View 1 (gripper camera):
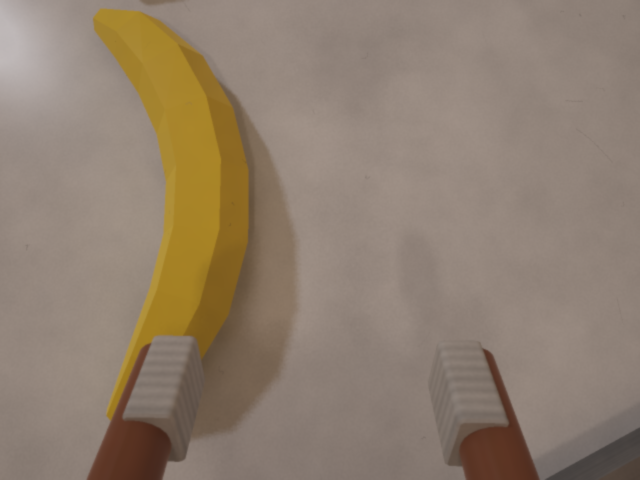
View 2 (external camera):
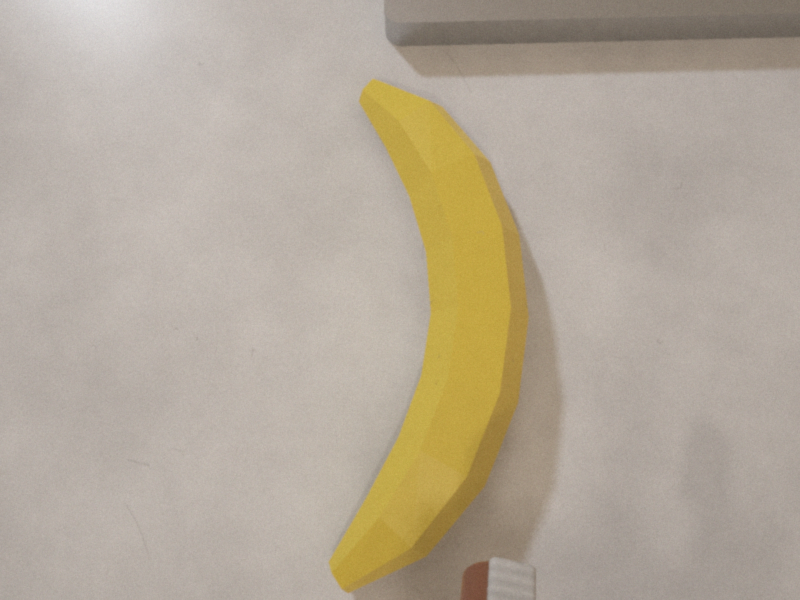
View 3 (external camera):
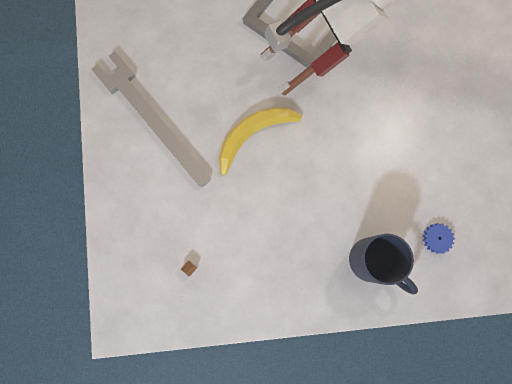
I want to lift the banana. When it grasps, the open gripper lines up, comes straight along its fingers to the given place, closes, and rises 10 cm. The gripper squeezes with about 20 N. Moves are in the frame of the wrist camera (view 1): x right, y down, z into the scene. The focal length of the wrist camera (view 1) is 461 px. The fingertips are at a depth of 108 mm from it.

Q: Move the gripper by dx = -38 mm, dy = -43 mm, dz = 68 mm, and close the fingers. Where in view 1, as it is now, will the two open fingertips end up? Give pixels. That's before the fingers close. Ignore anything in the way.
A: (148, 199) and (289, 202)

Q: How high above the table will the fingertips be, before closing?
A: 15 mm

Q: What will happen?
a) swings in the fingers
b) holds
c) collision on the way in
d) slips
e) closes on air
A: b
